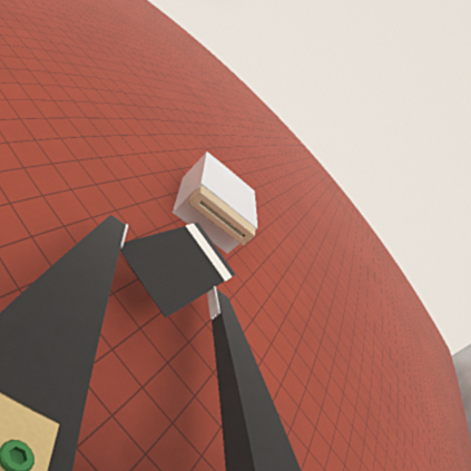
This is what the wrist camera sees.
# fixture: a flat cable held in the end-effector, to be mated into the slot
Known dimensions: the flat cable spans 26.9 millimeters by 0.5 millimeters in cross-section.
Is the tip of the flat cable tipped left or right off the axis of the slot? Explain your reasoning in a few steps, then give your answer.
Tip at (216, 248)
50 mm back along its center line: (141, 280)
If it were straight, that would be at (206, 345)
The difference has a component of 69.1 px left
At about 3.27 px/mm, that's 69.1 / 3.27 = 21.1 mm
Its rear end leans asin(21.1 / 50) = 25° that way, so its tip points right
Final answer: right
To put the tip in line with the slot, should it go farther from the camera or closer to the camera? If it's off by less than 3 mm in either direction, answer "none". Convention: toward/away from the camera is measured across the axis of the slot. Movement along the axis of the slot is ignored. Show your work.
Tip at (216, 248), slot at (222, 219)
Gap along the axis ≈ 24.4 mm
Pushed straight in, it lands at (219, 217)
Its miss has a component of 2.6 px closer to the camera
Scale that way ≈ 1.79 px/mm
Offset = 2.6 / 1.79 = 1.5 mm
Final answer: none
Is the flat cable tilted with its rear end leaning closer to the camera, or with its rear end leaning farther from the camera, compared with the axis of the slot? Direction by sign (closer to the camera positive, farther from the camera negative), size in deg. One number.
23
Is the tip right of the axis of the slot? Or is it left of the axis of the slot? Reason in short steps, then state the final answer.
Tip at (216, 248), slot at (222, 219)
Gap along the axis ≈ 24.4 mm
Pushed straight in, it lands at (219, 217)
Its miss has a component of 3.9 px left
Scale that way ≈ 2.11 px/mm
Offset = 3.9 / 2.11 = 1.8 mm
Final answer: left
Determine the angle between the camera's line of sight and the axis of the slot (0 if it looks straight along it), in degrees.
33
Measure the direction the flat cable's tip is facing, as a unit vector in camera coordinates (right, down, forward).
[0.57, -0.19, 0.80]
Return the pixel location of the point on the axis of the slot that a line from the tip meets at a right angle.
(220, 251)
